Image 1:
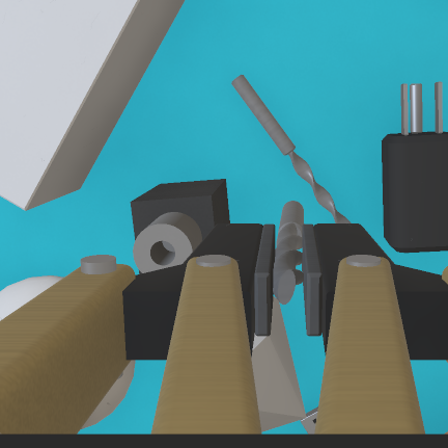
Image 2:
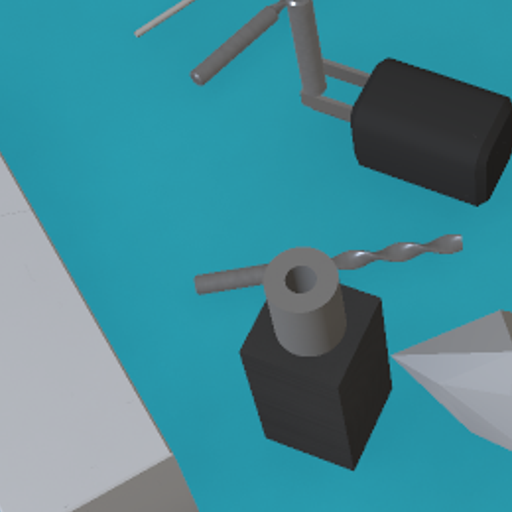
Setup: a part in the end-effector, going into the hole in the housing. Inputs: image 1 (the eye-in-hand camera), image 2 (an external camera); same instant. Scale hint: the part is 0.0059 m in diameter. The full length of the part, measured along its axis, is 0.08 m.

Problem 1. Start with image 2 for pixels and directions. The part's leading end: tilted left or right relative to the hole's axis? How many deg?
right, 1°

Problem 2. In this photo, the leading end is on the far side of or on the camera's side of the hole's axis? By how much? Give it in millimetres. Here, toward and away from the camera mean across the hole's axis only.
far side, 41 mm

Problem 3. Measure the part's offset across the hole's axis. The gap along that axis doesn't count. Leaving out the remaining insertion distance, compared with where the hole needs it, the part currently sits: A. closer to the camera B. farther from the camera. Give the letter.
B

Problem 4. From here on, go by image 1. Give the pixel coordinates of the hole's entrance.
[162, 253]

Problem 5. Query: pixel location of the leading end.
[293, 211]

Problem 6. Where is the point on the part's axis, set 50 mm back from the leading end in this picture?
[289, 248]

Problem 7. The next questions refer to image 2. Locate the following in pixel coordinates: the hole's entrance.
[300, 279]

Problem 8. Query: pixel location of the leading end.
[314, 88]

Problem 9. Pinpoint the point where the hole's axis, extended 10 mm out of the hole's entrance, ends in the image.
[296, 258]

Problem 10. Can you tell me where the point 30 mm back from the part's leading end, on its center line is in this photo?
[301, 10]

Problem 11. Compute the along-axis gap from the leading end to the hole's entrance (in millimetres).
19 mm

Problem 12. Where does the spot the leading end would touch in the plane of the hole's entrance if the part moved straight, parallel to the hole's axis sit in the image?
[322, 132]

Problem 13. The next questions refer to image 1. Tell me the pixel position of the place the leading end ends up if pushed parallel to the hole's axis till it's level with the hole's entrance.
[292, 201]
